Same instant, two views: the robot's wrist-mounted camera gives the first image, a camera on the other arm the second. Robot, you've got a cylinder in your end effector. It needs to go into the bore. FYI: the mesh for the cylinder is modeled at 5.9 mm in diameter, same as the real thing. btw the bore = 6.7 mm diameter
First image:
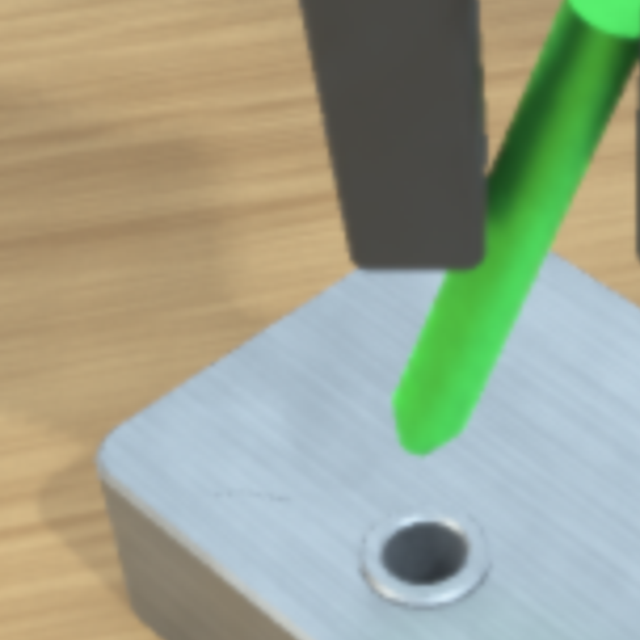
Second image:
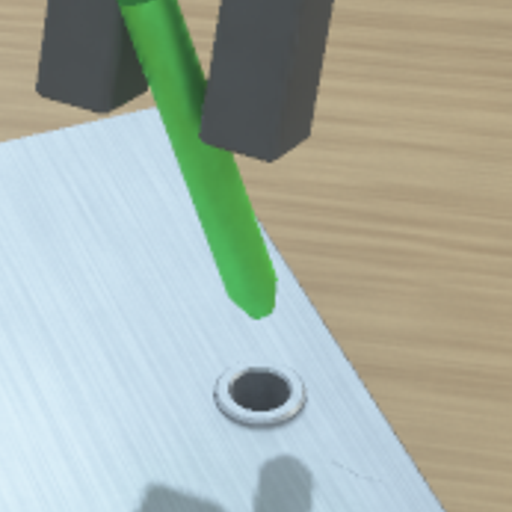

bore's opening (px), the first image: (424, 549)
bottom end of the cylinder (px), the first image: (416, 440)
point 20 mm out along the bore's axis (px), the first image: (411, 371)
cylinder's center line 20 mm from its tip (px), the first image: (501, 252)
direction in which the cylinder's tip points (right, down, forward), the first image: [-0.34, 0.61, 0.71]
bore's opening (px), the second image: (260, 388)
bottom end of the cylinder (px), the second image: (261, 311)
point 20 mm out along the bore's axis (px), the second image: (264, 255)
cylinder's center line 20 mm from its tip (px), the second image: (206, 162)
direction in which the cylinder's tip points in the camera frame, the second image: [0.29, 0.82, 0.50]
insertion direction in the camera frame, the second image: [-0.02, 0.77, 0.63]
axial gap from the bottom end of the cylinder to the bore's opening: 12.2 mm
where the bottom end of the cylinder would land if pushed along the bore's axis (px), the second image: (259, 391)
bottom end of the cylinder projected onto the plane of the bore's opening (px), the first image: (424, 546)

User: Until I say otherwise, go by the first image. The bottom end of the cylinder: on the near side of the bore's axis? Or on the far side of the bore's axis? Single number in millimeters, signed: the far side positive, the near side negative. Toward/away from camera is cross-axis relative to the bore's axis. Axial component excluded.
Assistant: +0.4

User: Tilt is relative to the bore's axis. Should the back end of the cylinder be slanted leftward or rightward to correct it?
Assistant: It should be slanted leftward.
